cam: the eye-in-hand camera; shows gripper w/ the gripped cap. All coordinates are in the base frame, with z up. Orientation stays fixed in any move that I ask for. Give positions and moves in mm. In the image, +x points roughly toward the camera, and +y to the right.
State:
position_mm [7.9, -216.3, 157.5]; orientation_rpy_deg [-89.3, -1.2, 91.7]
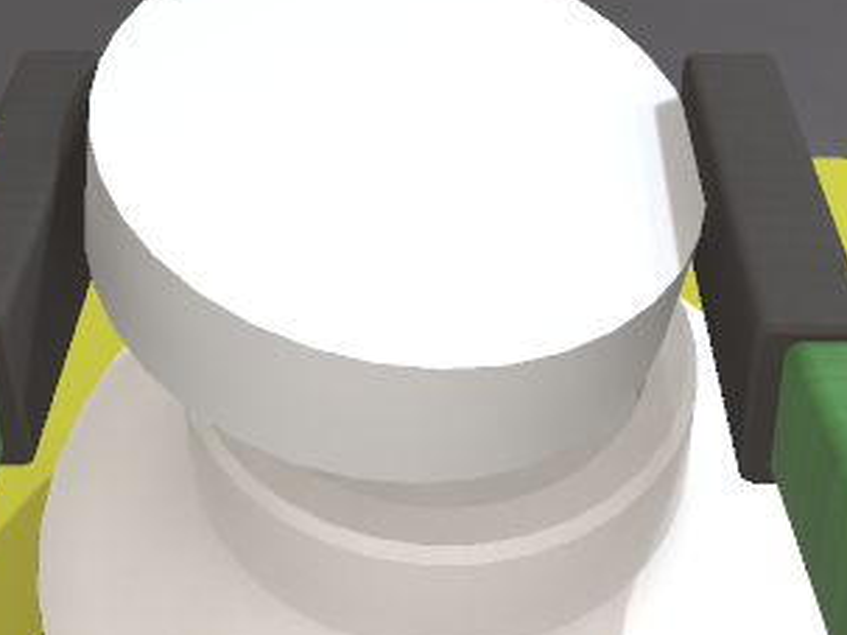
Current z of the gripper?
157.5
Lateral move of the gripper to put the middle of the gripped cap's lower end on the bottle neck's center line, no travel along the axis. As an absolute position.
[9.9, -210.7, 157.5]
